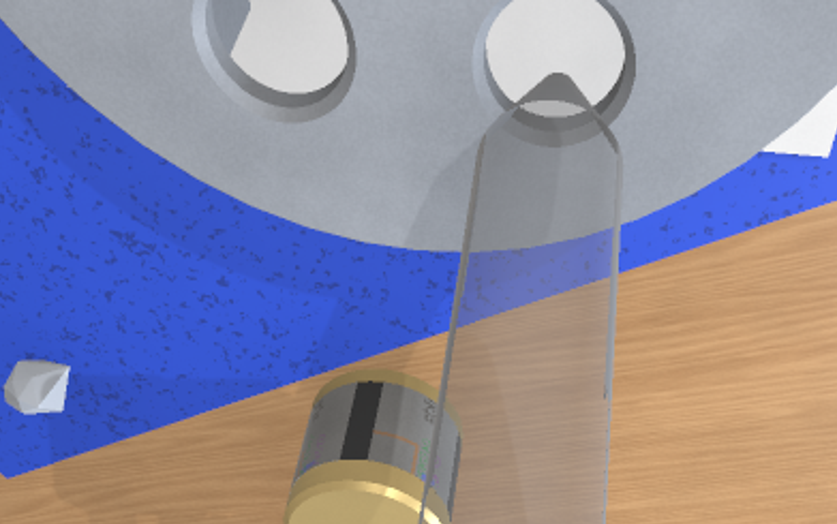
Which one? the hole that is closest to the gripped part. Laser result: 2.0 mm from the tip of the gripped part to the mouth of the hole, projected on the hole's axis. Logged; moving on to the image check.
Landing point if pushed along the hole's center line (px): x=558, y=83
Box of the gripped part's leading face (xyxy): [540, 72, 575, 105]
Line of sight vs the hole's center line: 27°
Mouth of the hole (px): x=553, y=69
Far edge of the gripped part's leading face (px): x=556, y=105
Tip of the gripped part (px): x=557, y=89
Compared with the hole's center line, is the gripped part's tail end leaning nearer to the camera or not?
No
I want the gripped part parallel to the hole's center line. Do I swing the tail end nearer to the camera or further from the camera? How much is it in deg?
Nearer, 4°
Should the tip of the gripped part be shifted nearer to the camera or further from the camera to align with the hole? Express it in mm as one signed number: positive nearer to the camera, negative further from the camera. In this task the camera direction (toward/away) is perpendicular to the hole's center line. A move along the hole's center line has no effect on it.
3
